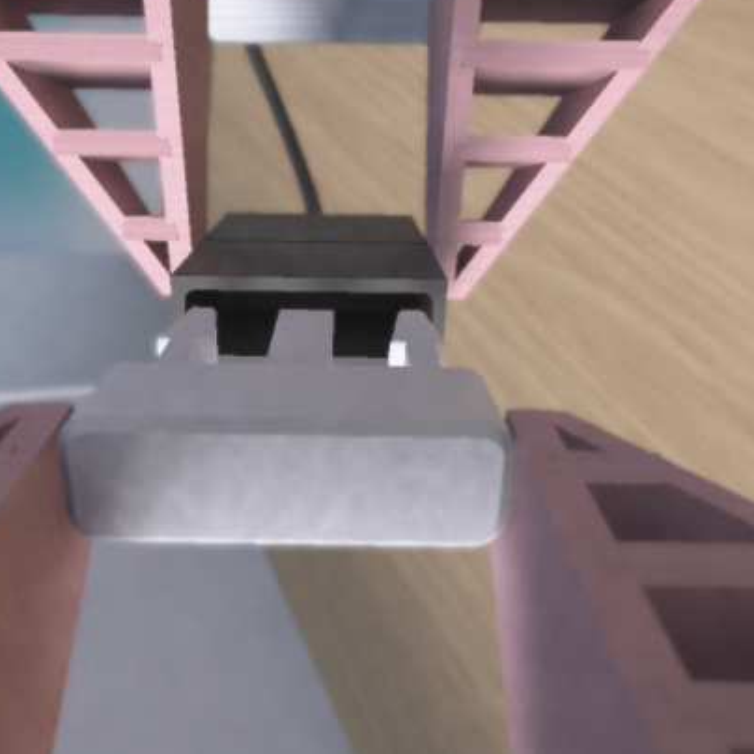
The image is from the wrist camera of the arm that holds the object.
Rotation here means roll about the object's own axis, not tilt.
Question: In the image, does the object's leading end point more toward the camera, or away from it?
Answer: Away
